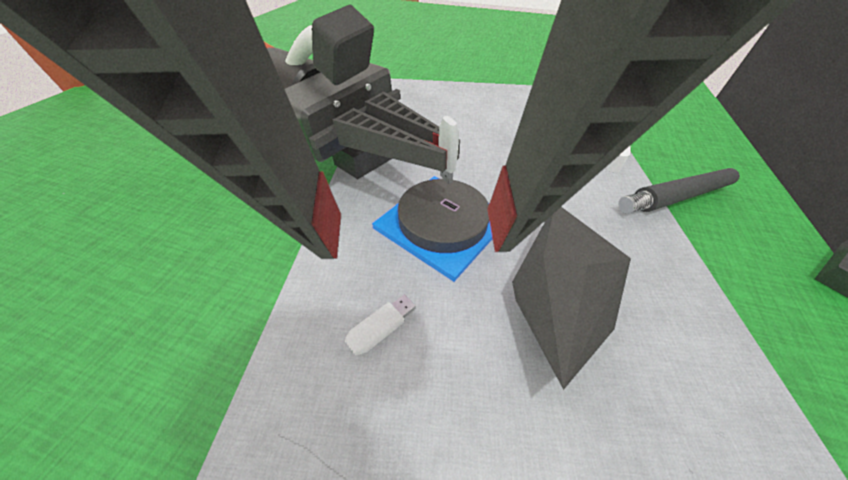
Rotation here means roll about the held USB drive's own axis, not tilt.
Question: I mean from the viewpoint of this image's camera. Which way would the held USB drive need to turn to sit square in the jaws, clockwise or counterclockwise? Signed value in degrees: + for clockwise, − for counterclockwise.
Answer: -21
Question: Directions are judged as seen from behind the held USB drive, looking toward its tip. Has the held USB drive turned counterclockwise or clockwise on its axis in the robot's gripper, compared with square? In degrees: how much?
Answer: clockwise, 21 deg
